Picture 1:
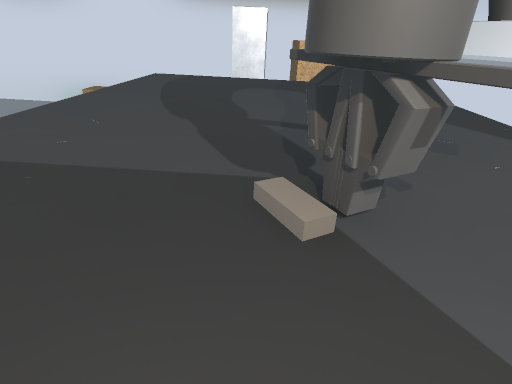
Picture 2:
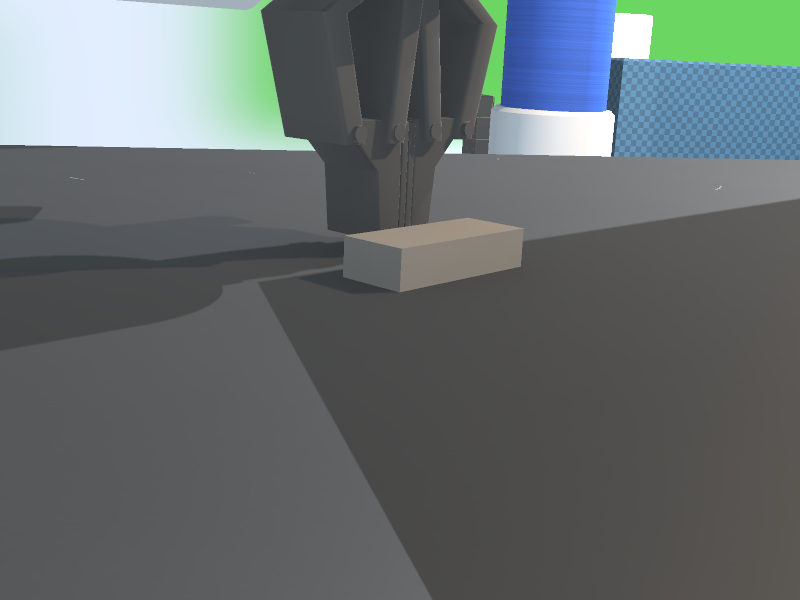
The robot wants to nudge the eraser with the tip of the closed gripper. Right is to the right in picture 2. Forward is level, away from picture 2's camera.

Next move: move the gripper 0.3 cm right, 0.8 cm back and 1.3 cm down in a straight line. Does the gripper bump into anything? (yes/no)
yes
